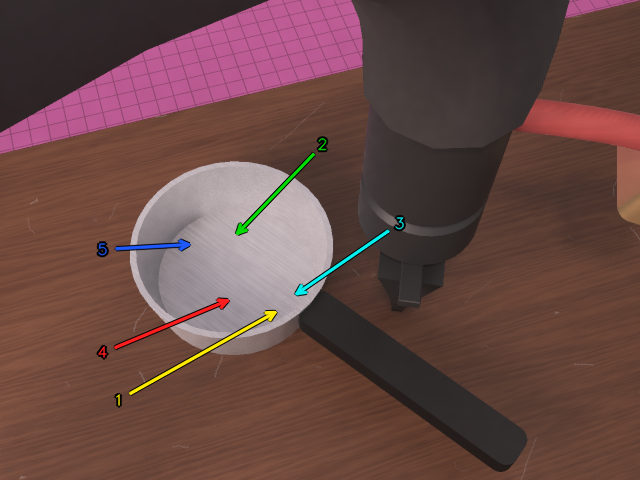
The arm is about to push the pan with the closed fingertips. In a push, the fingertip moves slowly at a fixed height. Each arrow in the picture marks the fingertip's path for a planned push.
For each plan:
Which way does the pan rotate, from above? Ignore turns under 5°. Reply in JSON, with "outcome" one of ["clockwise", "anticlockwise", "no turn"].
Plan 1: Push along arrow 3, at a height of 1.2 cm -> {"outcome": "clockwise"}
